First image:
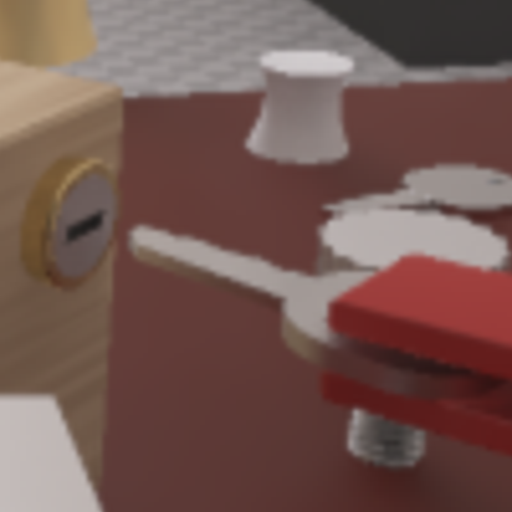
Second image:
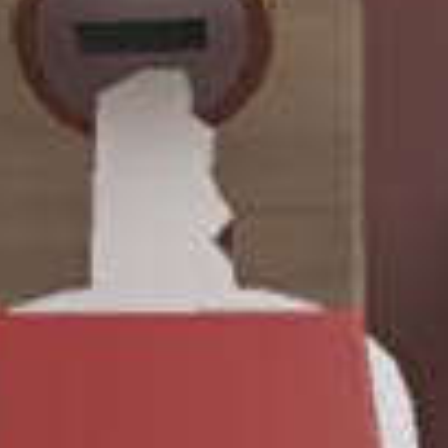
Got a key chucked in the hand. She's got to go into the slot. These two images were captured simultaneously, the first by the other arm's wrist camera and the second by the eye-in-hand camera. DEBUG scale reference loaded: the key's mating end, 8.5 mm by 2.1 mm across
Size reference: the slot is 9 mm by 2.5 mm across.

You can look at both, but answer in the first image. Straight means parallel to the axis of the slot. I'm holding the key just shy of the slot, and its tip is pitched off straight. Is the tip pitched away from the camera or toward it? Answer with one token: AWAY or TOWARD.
TOWARD
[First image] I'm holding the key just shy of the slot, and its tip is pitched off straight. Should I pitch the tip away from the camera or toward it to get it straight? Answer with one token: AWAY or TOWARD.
AWAY
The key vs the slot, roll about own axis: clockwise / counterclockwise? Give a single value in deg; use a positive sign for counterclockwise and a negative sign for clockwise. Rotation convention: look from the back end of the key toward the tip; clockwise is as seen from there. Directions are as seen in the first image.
-2
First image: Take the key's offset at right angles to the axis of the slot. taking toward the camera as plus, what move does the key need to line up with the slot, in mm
+1 mm
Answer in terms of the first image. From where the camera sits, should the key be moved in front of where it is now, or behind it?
in front
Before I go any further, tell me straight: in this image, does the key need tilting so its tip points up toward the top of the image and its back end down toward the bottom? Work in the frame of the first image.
No
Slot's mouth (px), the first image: (84, 226)
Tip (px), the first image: (135, 235)
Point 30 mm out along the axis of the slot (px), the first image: (287, 285)
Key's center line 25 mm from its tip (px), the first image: (306, 297)
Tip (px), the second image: (164, 83)
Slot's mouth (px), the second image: (141, 36)
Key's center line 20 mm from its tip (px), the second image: (165, 263)
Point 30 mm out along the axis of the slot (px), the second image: (139, 272)
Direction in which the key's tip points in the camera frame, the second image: [0.01, -0.43, 0.90]
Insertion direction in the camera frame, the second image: [0.01, -0.37, 0.93]
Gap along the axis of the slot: 7 mm
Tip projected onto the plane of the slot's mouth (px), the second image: (163, 34)
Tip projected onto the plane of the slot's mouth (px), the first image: (90, 223)
